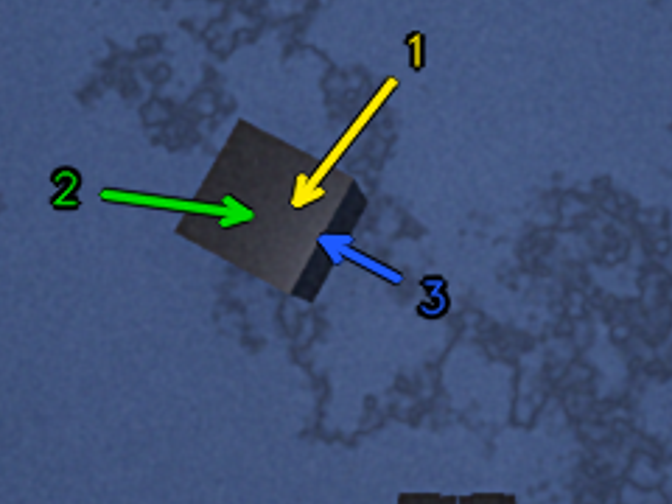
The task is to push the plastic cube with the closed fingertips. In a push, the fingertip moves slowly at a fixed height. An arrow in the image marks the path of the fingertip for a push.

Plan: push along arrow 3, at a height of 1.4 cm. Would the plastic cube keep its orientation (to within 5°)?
Yes
